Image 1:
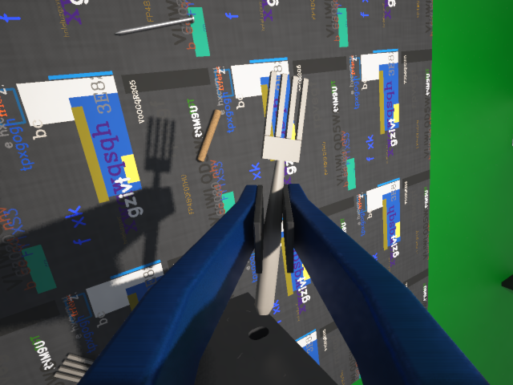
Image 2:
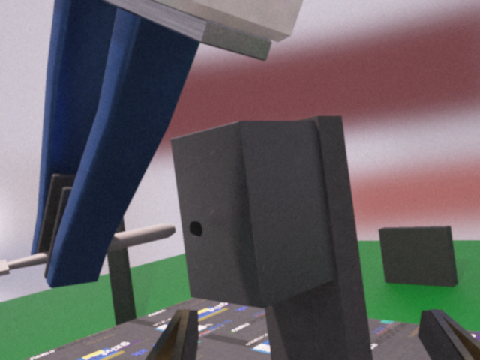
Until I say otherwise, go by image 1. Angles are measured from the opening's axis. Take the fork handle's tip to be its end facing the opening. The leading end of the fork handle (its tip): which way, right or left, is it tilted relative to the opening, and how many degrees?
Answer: Left, 12°

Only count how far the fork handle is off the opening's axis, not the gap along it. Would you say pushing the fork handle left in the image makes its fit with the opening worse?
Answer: No

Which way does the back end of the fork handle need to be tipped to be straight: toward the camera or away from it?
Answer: The back end needs to be tipped toward the camera.

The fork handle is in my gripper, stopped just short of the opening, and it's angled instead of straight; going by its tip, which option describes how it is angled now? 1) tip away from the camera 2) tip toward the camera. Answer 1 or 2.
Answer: 2

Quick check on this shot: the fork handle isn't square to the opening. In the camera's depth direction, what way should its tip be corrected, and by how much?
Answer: Away from the camera, 9°

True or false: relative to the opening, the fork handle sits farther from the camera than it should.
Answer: False

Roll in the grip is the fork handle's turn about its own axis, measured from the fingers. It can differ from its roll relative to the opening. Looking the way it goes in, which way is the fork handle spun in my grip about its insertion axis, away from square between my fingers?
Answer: Counterclockwise

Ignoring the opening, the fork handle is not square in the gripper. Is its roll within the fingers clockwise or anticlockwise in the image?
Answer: Anticlockwise

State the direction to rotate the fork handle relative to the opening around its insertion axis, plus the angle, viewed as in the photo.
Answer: counterclockwise, 7°

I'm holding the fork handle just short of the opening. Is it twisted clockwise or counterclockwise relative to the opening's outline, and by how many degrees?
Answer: Clockwise, 7 degrees.

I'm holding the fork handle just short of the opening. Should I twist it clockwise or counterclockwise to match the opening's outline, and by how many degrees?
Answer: Counterclockwise, 7 degrees.
